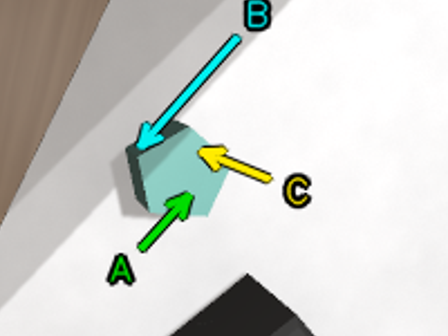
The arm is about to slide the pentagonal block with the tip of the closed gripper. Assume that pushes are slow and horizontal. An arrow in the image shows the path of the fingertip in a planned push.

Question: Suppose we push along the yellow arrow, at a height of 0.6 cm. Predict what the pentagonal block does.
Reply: It slides, and turns counterclockwise by about 25° (seen from above).

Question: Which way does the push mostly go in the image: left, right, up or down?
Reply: left

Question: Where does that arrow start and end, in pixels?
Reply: From (267, 178) to (203, 152)
